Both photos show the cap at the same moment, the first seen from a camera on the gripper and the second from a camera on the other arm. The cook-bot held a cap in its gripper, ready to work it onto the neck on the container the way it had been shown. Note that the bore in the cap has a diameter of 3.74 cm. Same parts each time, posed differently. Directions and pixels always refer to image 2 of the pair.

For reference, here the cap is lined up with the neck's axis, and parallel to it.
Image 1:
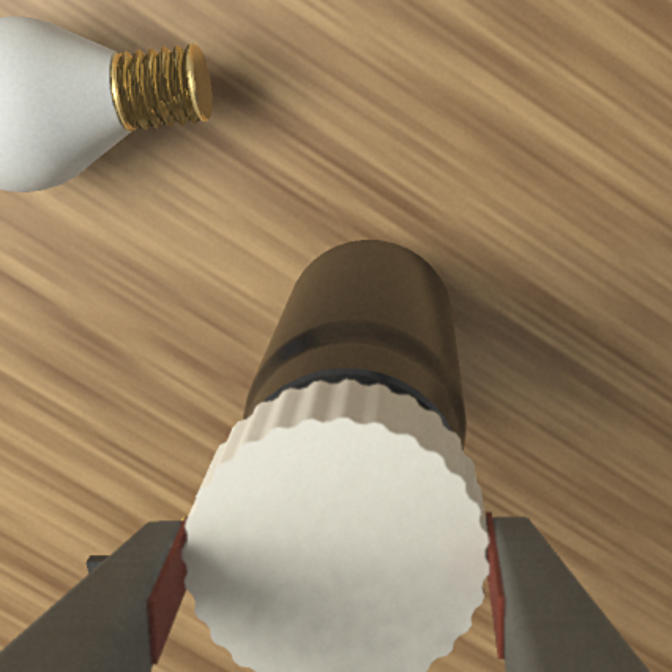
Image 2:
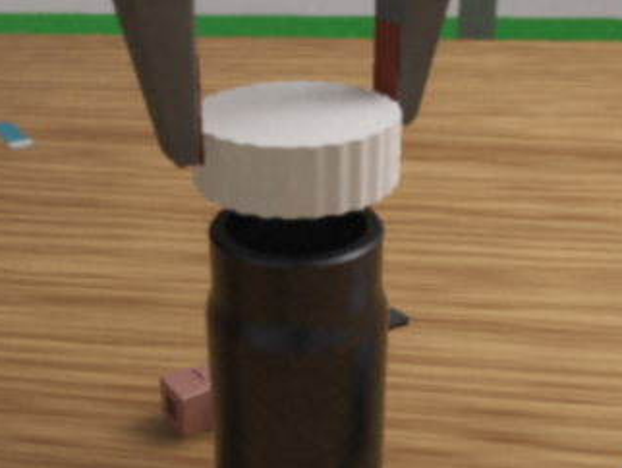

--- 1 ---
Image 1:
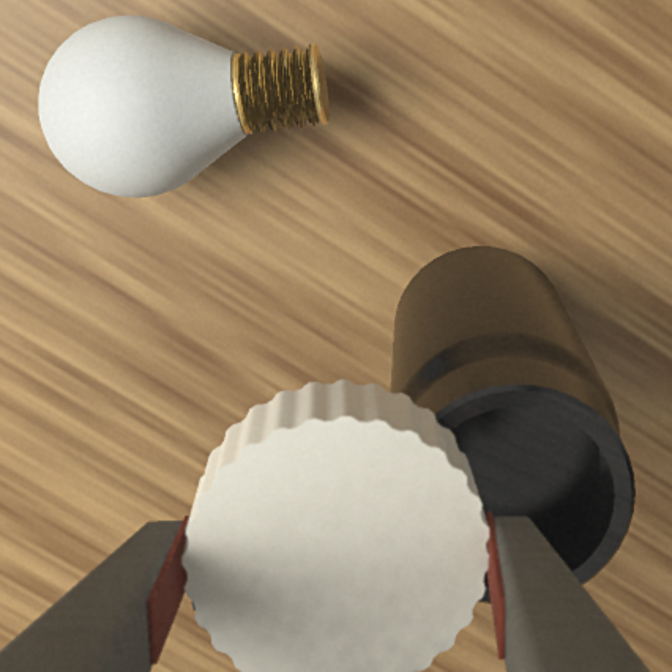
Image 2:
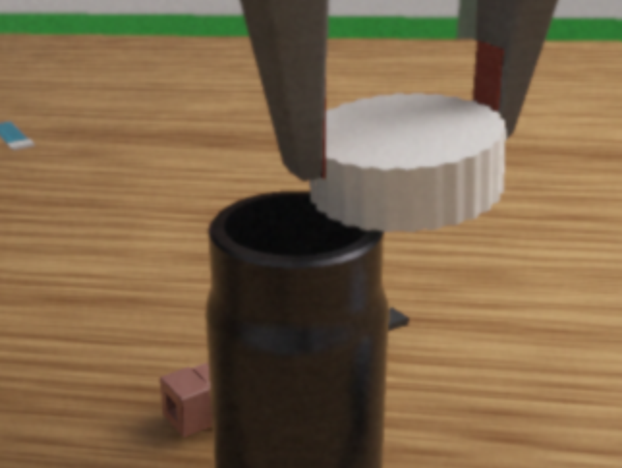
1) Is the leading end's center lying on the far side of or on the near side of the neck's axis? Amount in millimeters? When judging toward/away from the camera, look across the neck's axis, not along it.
Far side, 13.7 mm
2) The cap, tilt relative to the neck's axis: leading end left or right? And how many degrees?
Right, 4°
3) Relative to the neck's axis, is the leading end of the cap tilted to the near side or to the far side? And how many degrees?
Far side, 3°
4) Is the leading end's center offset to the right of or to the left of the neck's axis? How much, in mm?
Right, 23.0 mm

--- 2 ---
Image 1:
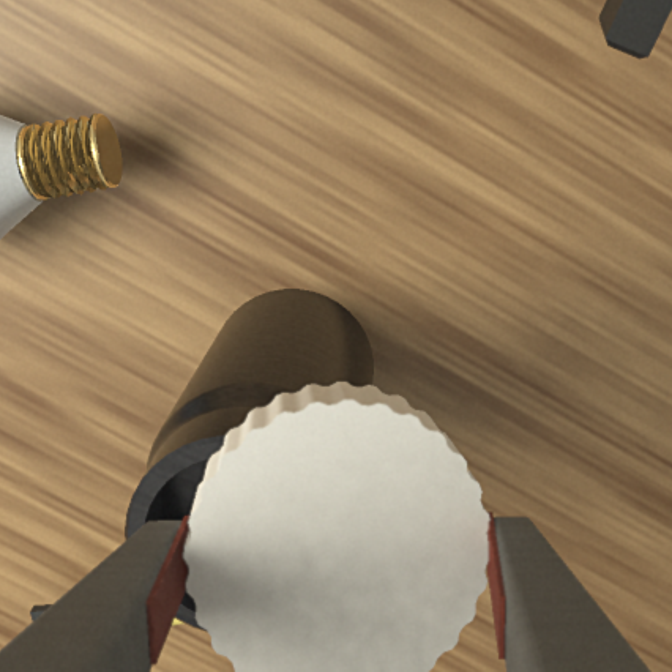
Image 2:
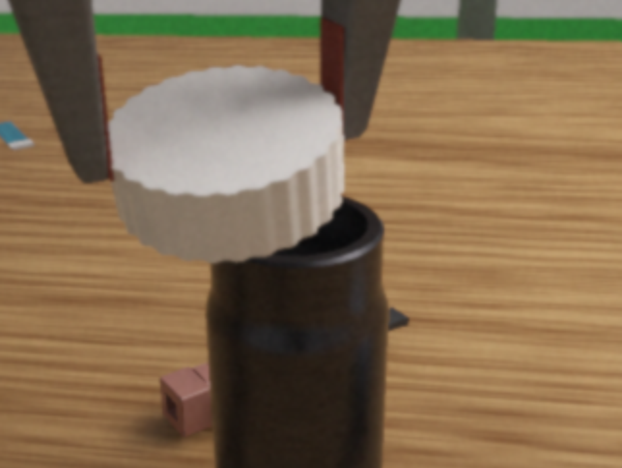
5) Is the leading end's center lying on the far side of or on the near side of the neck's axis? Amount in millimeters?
Near side, 17.8 mm
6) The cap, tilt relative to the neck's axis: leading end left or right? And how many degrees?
Right, 3°
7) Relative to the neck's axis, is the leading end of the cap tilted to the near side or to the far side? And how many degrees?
Far side, 13°
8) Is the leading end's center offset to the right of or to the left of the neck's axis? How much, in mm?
Left, 12.6 mm

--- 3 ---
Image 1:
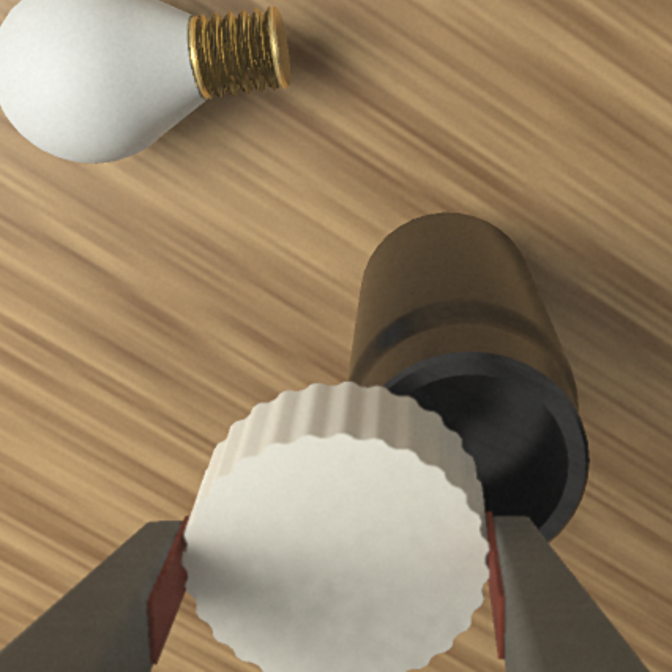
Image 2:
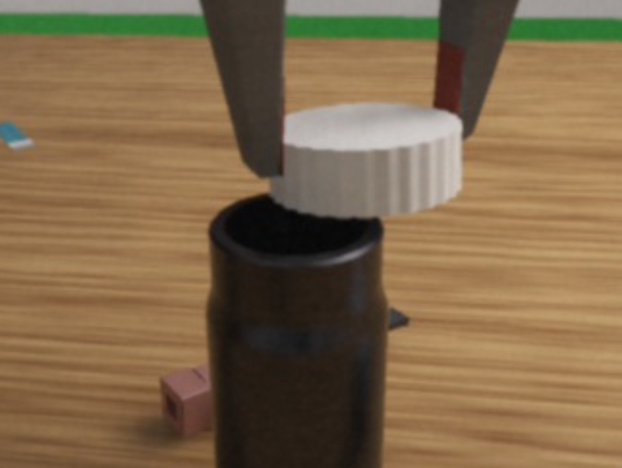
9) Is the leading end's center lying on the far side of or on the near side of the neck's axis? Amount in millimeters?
Far side, 12.9 mm
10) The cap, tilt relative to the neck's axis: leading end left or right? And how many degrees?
Right, 2°
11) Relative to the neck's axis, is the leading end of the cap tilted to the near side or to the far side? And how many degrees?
Near side, 5°
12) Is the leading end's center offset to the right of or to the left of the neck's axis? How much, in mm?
Right, 14.4 mm

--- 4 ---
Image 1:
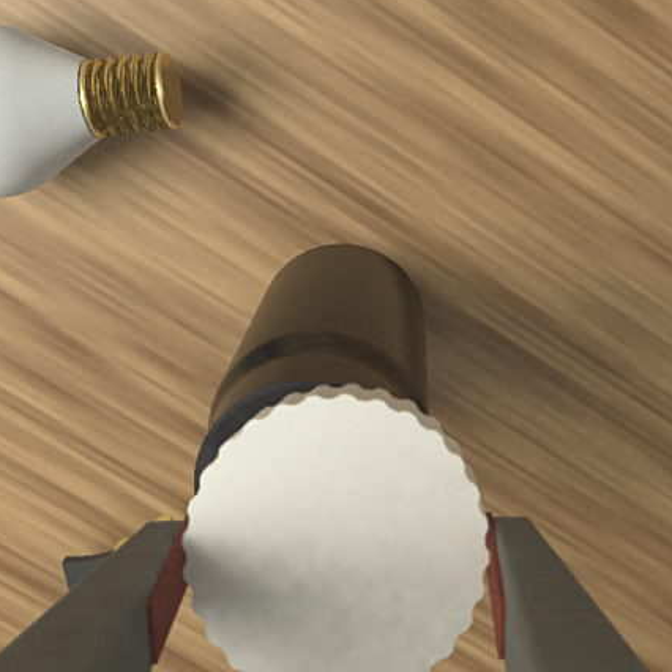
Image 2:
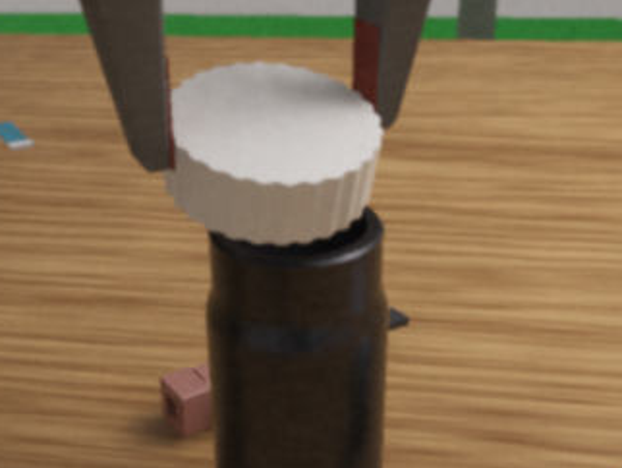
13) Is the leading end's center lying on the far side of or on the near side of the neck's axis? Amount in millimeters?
Near side, 3.4 mm
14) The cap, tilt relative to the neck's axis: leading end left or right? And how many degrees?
Left, 7°
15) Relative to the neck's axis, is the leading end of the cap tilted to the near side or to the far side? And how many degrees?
Far side, 14°
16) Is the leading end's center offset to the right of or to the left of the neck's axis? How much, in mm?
Left, 5.7 mm
